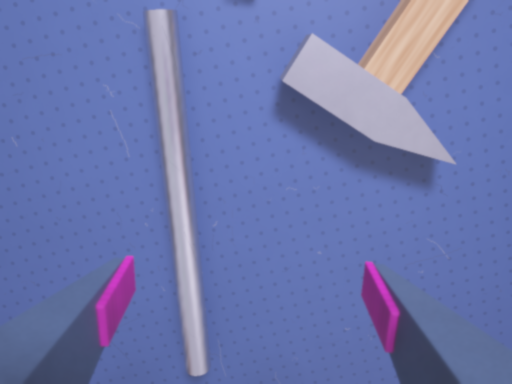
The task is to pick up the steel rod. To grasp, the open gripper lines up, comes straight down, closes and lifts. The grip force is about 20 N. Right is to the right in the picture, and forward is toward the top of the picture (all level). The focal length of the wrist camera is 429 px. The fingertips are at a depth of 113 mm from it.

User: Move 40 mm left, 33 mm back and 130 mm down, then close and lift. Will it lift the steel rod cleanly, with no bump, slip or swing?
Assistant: Yes.

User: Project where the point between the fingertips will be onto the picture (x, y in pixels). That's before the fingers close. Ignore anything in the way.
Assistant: (183, 212)

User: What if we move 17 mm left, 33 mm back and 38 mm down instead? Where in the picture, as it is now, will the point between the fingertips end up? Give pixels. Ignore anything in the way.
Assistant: (206, 301)

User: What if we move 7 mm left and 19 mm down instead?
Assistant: (225, 244)

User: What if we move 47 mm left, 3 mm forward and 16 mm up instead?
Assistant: (40, 298)

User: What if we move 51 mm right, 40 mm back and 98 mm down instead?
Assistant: (351, 247)

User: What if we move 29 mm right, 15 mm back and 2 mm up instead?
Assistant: (355, 329)

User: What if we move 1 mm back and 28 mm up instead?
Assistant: (247, 350)

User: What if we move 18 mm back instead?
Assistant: (249, 333)

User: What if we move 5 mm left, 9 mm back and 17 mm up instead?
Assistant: (227, 344)
